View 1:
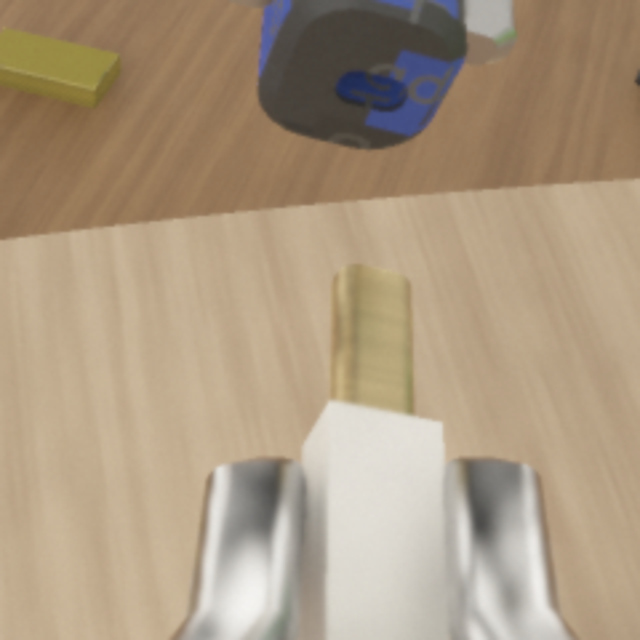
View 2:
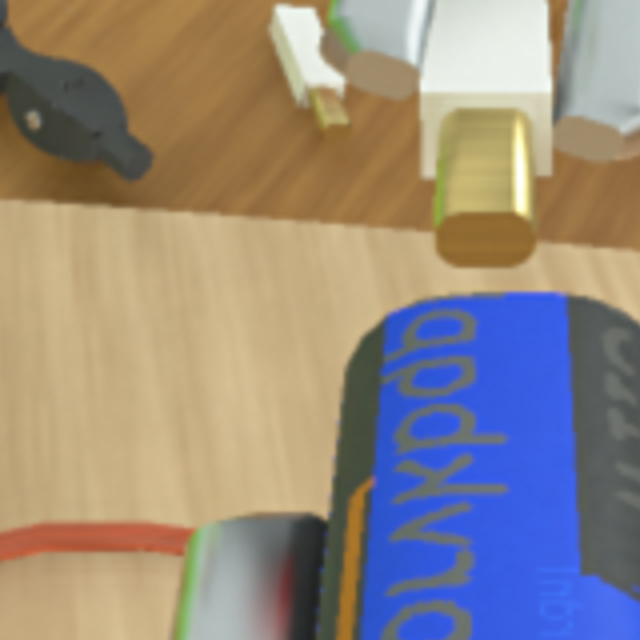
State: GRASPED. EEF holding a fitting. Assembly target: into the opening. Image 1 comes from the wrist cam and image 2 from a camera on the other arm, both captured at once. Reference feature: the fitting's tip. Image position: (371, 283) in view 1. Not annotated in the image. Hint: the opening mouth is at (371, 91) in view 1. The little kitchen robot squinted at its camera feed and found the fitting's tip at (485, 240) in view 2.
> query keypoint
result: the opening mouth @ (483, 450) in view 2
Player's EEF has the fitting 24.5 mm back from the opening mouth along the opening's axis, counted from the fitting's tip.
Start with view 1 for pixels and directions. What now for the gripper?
It's lined up and straight, so push it straight in.

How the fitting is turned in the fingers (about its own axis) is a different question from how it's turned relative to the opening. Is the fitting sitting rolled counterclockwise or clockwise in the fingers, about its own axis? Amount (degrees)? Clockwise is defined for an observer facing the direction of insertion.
clockwise, 20°
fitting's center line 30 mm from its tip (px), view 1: (372, 590)
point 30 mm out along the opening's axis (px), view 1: (372, 333)
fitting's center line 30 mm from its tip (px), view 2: (487, 55)
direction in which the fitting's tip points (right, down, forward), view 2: [0.00, 0.62, -0.78]
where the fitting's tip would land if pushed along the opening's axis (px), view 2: (483, 451)
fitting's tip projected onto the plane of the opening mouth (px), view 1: (371, 92)

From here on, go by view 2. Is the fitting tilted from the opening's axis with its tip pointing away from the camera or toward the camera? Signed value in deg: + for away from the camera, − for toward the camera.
0
